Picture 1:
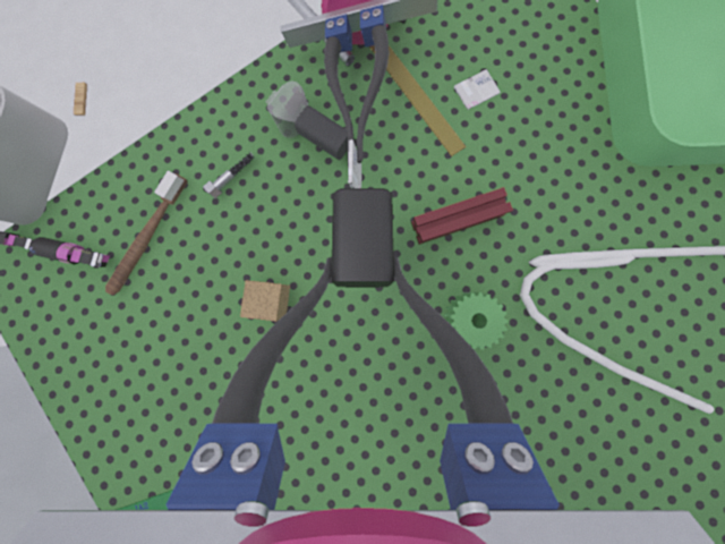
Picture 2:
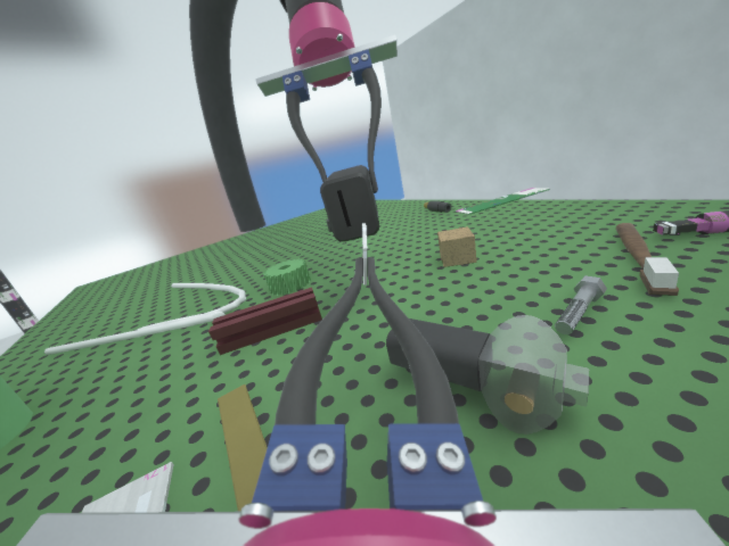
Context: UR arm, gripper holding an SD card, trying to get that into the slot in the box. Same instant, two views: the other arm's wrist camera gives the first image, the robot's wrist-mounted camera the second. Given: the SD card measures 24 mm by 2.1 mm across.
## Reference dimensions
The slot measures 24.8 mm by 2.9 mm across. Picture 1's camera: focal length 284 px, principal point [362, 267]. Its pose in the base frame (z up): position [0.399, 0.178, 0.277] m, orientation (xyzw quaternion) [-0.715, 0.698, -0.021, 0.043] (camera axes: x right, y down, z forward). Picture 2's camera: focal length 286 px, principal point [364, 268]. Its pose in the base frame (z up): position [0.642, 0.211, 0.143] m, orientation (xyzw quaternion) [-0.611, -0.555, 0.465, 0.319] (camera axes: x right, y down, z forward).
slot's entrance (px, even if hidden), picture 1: [369, 200]

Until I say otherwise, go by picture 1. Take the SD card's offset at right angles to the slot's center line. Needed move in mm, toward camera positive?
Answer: 20.0 mm

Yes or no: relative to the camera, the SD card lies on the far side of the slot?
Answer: Yes
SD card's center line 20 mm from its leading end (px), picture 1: [355, 166]
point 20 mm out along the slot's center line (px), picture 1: [368, 169]

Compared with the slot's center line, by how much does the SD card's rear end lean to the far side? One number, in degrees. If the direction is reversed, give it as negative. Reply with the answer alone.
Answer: +8
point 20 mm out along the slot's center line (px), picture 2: [341, 217]
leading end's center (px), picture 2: [364, 240]
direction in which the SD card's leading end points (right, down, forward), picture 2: [-0.02, -0.54, 0.84]
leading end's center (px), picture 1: [355, 192]
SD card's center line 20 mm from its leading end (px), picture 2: [364, 256]
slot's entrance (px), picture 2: [344, 208]

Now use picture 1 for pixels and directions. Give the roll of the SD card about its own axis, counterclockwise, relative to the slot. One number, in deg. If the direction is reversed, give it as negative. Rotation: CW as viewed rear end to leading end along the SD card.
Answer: -14

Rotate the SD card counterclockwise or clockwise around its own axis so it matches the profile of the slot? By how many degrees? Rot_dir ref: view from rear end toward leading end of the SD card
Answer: 14° counterclockwise
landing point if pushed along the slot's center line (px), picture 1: [355, 212]
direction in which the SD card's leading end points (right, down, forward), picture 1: [0.00, 0.96, -0.28]
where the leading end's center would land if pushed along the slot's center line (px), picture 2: [364, 233]
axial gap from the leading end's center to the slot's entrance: 13.8 mm
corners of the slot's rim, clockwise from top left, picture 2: [336, 190], [341, 189], [351, 226], [347, 227]

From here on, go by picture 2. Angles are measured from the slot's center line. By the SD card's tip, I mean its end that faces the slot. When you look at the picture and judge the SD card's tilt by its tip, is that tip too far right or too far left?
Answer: The tip is too far left.

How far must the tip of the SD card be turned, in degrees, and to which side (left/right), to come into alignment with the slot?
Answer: 3 degrees, right

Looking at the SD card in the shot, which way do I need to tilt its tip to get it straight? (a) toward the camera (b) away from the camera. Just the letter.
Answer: b

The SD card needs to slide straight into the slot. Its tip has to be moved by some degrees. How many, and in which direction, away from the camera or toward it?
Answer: 7 degrees, away from the camera.

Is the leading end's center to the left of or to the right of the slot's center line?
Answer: right

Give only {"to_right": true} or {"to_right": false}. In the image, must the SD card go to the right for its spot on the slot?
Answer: {"to_right": false}
